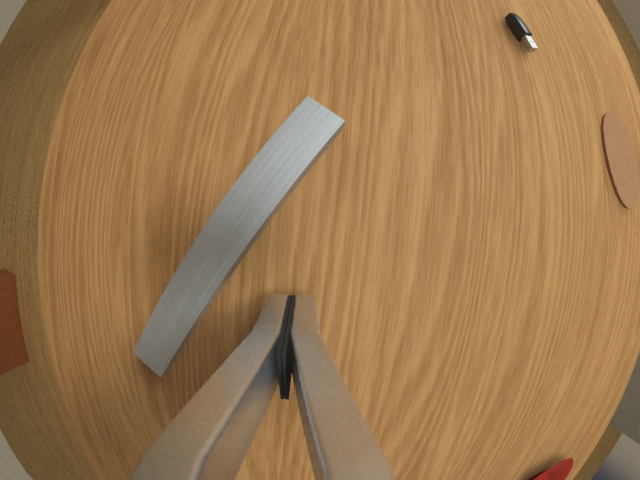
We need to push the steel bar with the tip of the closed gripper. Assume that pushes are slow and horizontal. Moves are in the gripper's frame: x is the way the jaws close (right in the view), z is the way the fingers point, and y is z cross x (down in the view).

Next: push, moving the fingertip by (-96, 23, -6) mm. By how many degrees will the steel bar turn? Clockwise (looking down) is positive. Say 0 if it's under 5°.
20
